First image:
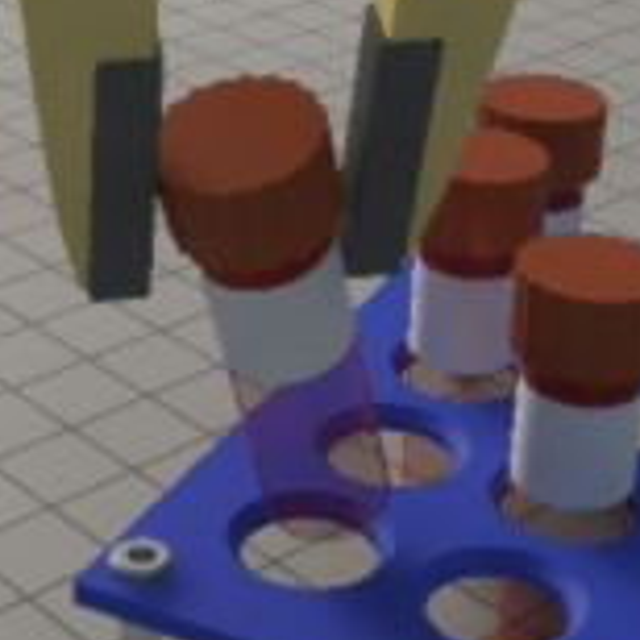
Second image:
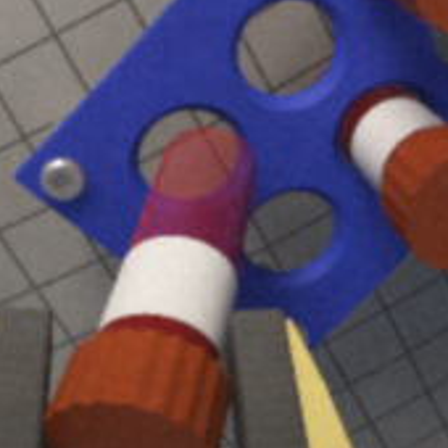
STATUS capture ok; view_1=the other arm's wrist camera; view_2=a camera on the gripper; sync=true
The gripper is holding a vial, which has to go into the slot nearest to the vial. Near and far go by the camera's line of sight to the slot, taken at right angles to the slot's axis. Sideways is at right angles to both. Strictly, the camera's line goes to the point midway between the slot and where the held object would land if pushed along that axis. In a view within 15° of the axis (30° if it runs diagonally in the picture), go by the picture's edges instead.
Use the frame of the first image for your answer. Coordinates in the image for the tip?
(329, 497)
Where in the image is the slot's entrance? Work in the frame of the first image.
(310, 536)
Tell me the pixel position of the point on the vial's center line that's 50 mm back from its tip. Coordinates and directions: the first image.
(245, 169)
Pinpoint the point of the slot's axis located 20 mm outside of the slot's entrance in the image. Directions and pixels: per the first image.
(317, 384)
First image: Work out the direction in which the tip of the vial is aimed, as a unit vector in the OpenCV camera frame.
[0.18, 0.75, 0.64]
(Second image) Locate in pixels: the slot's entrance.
(190, 161)
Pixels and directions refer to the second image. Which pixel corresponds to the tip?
(210, 162)
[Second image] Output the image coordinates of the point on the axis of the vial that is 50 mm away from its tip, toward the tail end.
(137, 420)
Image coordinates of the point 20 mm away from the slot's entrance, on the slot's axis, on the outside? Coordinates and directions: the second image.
(209, 215)
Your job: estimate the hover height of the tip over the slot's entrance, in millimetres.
4.2 mm
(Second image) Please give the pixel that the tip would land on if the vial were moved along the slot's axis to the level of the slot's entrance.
(206, 152)
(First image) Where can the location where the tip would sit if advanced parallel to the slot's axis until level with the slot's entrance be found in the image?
(327, 528)
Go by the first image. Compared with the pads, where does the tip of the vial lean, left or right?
right
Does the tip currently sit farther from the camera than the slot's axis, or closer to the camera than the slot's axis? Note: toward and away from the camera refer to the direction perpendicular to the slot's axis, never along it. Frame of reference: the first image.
farther
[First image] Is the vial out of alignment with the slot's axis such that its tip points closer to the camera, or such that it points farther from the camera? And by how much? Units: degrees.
farther, 17.3°
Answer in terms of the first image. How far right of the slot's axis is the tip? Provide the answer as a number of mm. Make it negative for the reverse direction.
2.0
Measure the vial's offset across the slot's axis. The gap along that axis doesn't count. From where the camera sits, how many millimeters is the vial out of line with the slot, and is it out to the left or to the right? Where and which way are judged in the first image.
2.0 mm, to the right
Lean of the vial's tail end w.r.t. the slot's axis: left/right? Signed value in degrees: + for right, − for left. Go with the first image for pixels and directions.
-11.5
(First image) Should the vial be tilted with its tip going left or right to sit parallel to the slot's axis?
left
